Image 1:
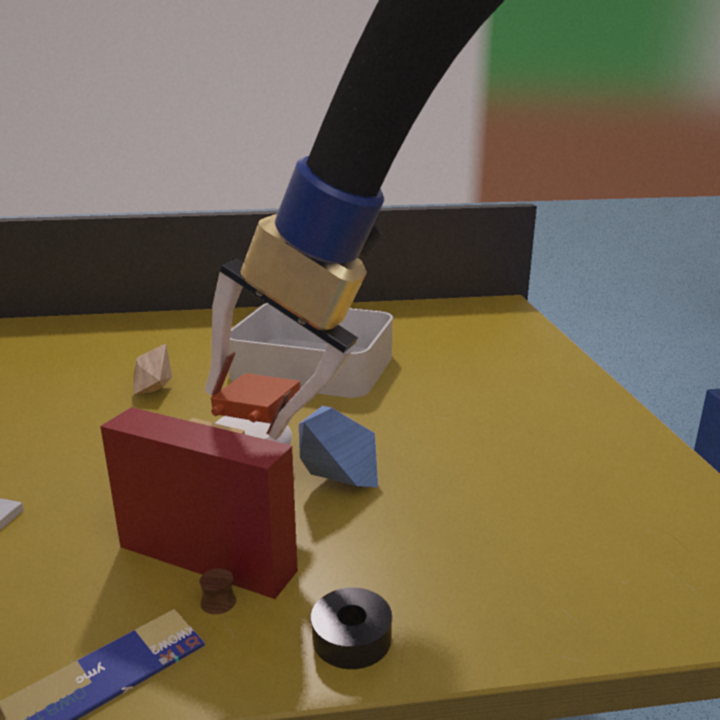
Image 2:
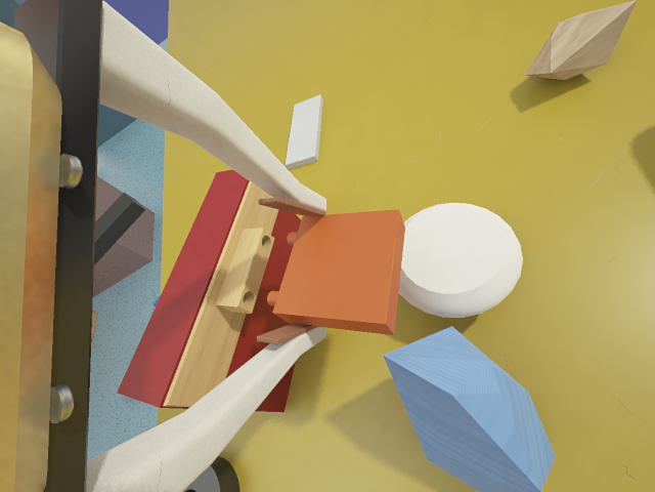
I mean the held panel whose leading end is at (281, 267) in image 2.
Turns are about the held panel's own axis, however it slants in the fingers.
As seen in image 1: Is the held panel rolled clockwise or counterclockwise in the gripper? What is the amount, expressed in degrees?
counterclockwise, 29°
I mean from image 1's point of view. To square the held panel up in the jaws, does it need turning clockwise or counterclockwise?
clockwise
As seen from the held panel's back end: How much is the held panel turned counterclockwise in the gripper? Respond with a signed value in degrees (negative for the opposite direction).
-29
